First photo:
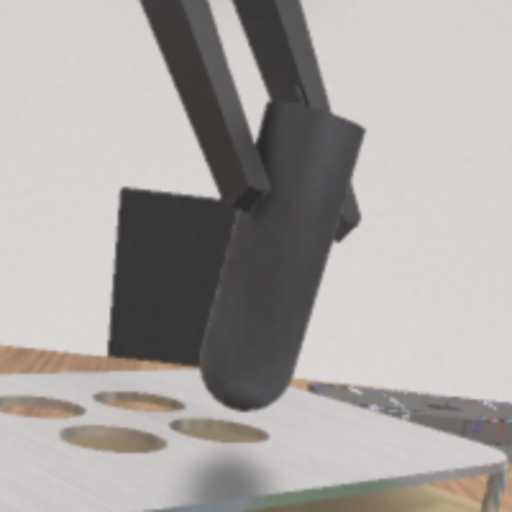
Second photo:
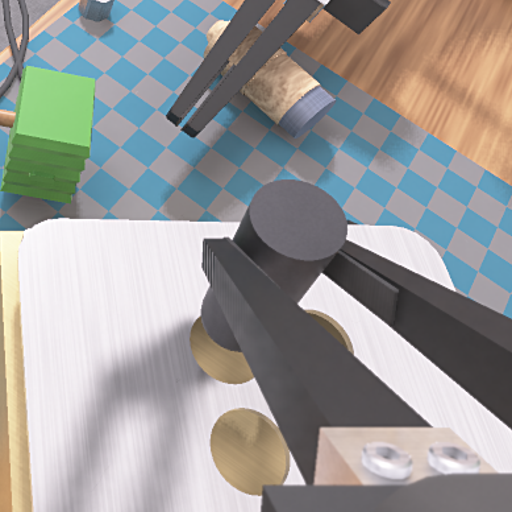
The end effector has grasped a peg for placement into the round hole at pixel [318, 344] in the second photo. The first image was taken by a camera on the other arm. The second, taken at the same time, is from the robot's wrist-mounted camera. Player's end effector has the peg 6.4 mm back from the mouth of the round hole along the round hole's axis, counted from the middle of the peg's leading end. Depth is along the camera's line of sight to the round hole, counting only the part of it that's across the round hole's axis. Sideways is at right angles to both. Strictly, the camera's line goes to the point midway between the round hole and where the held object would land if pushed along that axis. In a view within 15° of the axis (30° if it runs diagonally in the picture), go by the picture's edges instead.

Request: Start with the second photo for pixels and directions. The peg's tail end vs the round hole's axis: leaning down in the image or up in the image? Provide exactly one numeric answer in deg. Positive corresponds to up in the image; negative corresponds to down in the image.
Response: 7

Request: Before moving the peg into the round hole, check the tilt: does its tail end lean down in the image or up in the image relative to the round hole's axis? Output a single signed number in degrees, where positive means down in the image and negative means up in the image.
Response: -7

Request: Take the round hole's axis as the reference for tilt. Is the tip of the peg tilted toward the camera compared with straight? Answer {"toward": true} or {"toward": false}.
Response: {"toward": false}

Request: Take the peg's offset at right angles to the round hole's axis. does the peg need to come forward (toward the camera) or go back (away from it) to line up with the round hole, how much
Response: back, 28.3 mm

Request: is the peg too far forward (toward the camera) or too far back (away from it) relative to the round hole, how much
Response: too far forward, 28.3 mm
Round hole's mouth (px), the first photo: [112, 438]
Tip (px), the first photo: [234, 409]
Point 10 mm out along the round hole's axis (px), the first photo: [116, 396]
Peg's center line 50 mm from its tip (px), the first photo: [291, 205]
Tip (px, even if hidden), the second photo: [230, 328]
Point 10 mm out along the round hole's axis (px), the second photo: [333, 334]
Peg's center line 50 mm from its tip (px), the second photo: [274, 256]
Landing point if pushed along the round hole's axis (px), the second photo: [222, 335]
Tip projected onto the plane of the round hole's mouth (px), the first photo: [230, 433]

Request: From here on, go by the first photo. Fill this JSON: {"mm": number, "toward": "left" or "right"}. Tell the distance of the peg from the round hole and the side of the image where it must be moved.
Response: {"mm": 29.0, "toward": "left"}

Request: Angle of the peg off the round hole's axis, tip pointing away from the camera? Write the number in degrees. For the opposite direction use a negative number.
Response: -4

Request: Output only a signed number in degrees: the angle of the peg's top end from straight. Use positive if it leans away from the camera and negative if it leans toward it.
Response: 4
